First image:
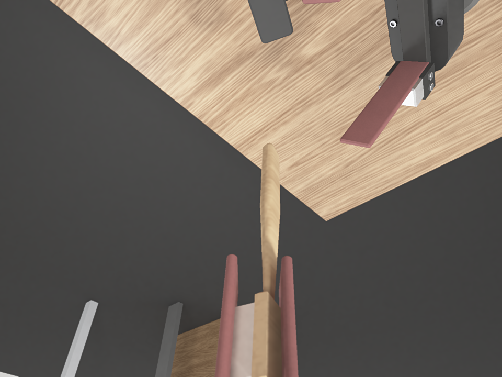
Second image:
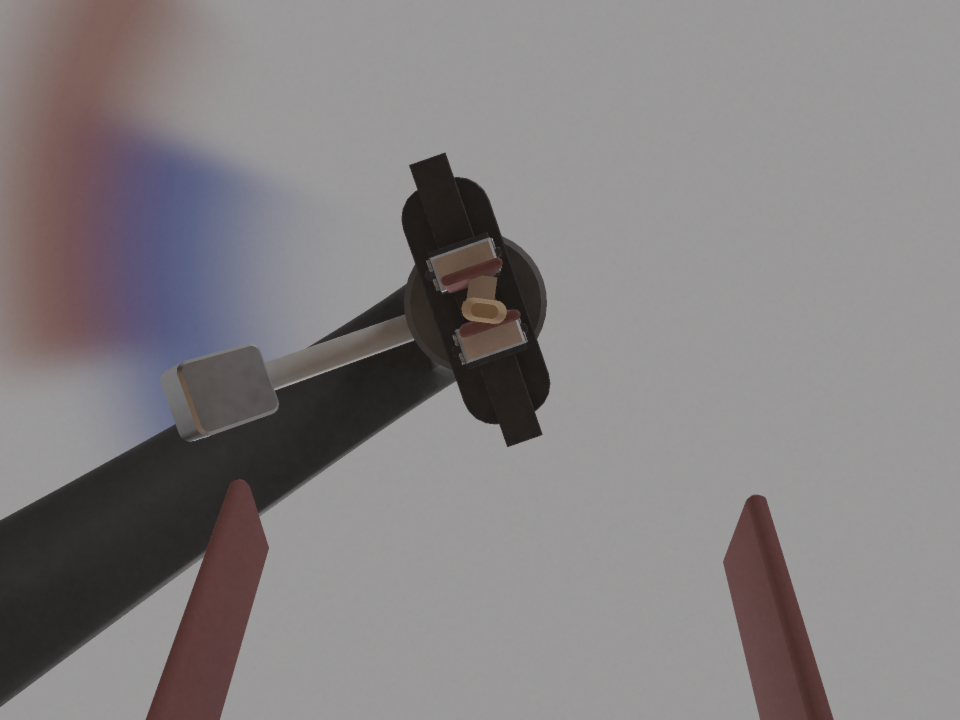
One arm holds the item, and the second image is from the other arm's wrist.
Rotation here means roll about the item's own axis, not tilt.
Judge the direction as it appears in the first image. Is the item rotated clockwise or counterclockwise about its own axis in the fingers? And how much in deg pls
counterclockwise, 27°
